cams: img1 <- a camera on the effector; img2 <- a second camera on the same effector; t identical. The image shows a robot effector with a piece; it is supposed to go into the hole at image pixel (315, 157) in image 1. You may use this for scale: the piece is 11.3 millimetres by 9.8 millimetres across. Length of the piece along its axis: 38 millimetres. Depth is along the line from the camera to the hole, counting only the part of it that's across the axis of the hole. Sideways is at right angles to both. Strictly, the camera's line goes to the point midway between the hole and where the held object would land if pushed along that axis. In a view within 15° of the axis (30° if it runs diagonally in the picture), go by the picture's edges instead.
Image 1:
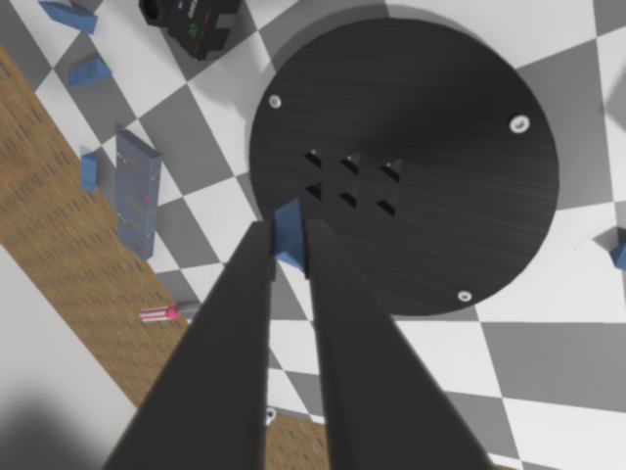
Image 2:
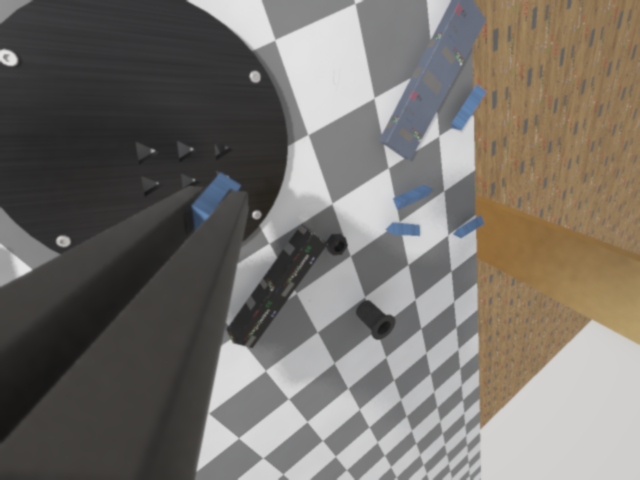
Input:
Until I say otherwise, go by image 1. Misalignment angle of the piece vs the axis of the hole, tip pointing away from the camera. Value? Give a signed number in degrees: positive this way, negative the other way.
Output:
+28
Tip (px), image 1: x=290, y=210
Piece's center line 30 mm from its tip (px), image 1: x=292, y=244
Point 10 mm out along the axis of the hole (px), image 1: x=305, y=163
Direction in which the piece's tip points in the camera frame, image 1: [-0.09, -0.46, 0.88]
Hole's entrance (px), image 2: x=223, y=180
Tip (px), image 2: x=227, y=183
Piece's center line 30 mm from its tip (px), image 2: x=208, y=210
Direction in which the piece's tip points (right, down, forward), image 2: [0.03, -0.52, 0.86]
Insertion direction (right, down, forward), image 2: [-0.51, -0.42, 0.75]
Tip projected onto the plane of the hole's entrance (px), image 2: x=208, y=165
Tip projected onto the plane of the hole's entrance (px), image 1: x=328, y=178
